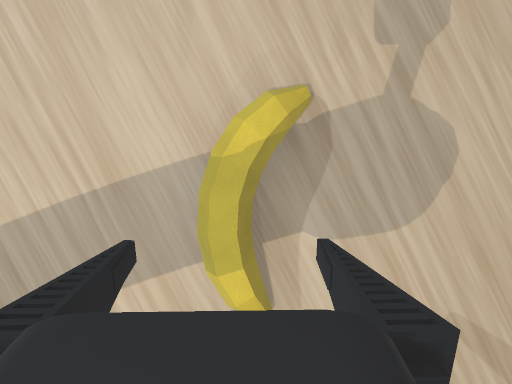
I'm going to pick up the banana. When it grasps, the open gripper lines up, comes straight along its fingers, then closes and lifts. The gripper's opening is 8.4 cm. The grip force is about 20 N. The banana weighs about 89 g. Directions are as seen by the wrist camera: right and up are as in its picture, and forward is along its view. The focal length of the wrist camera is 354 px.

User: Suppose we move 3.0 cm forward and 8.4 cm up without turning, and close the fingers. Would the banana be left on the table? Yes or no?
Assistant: Yes

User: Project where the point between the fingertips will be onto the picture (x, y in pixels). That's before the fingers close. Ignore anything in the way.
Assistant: [231, 87]

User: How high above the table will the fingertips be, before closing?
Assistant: 3.6 cm
